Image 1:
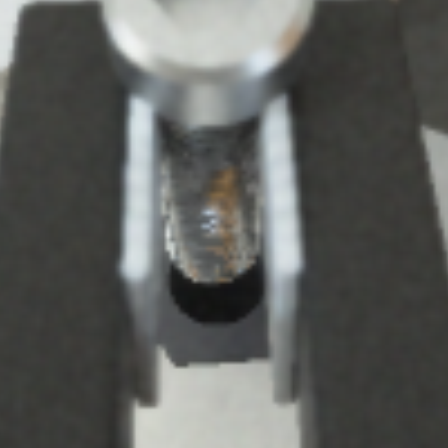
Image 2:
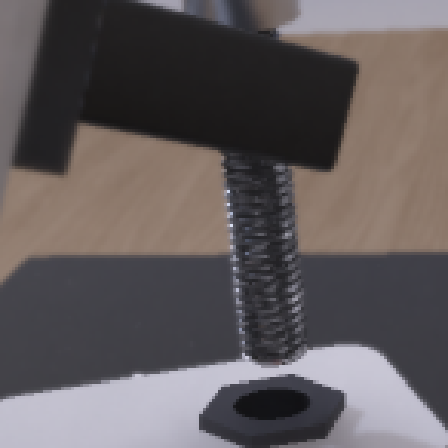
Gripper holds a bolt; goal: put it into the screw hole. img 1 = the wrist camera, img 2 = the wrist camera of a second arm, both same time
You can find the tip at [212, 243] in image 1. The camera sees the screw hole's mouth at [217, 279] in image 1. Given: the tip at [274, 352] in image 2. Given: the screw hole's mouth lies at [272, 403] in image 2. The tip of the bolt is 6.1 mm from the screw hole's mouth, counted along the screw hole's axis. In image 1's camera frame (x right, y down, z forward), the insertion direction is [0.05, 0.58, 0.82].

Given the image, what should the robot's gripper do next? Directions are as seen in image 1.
Swing the bolt's tail end 2.1° to the left and 3.6° further from the camera, pivoting on its tip. Move the bolt 1 mm nearer to the camera. Then push it straight in.
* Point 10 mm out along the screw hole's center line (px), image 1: [211, 238]
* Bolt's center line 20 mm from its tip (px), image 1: [210, 157]
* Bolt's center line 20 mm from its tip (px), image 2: [259, 191]
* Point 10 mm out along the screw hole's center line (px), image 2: [265, 324]
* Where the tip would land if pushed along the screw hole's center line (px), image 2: [278, 400]
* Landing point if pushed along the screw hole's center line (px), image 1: [216, 268]
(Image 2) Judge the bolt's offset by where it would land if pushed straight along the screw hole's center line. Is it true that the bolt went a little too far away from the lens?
Yes
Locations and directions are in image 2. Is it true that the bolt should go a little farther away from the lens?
No
